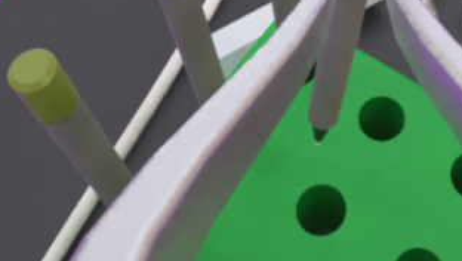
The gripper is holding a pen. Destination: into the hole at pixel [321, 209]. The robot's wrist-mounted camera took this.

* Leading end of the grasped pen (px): [317, 145]
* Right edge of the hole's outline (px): [346, 205]
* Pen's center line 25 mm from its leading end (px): [326, 99]
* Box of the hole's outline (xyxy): [295, 184, 346, 236]
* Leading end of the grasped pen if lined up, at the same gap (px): [318, 191]
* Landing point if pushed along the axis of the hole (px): [319, 165]
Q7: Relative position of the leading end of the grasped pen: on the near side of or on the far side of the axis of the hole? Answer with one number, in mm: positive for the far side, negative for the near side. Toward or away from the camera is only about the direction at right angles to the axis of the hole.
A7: 11.9
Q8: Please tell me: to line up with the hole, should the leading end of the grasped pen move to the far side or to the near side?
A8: Near side
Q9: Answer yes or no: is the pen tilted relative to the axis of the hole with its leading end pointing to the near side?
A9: Yes
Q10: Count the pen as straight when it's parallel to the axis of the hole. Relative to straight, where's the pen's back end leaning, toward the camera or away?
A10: It's leaning away from the camera.
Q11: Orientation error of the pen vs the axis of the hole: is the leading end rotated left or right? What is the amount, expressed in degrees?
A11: 8.4 degrees left
